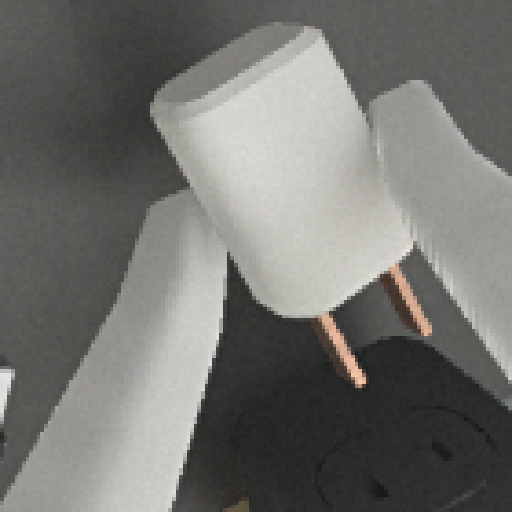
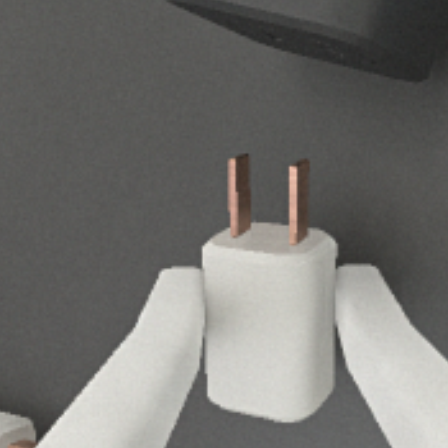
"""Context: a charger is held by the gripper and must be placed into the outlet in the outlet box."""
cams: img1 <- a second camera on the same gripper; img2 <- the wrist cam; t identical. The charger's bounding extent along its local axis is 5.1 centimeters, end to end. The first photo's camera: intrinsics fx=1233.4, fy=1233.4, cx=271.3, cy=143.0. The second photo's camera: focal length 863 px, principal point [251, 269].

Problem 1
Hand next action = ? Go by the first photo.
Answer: Tilt the charger's rear end 16° to the right and 9° nearer to the camera, pivoting on its tip. Then guide it straight in.
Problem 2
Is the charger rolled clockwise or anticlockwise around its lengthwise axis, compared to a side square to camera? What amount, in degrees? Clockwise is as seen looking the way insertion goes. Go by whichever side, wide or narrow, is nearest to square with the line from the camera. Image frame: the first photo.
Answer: 17° anticlockwise
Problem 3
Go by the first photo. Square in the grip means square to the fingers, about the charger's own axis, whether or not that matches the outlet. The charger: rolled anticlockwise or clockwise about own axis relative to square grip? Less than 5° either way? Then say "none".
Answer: Anticlockwise
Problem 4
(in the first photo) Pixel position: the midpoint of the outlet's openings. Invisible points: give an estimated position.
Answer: [405, 466]
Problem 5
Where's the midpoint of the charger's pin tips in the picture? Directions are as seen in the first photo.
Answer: [386, 355]
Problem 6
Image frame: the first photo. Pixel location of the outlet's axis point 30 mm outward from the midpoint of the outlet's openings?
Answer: [379, 315]
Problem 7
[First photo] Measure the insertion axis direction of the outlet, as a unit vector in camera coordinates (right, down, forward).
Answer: [0.18, 0.86, 0.47]
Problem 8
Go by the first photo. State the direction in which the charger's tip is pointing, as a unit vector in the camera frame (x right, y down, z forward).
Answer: [0.45, 0.84, 0.30]
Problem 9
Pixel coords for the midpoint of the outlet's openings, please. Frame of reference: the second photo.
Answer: [301, 43]
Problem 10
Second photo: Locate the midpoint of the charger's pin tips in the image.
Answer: [268, 158]
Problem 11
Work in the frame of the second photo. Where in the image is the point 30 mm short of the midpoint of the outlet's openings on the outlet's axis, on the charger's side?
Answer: [258, 197]
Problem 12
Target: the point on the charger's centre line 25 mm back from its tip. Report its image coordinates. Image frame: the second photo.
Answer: [269, 280]
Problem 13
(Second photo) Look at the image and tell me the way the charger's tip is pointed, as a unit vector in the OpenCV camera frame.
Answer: [-0.01, -0.94, -0.34]
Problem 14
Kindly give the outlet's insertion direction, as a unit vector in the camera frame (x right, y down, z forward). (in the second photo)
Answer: [0.26, -0.95, -0.18]
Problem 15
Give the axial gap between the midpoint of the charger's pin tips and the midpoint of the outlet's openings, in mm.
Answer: 22.4
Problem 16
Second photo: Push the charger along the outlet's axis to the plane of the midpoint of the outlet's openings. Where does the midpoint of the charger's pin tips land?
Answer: [300, 43]
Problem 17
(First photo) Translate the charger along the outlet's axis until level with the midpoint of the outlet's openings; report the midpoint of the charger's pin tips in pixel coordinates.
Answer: [406, 465]
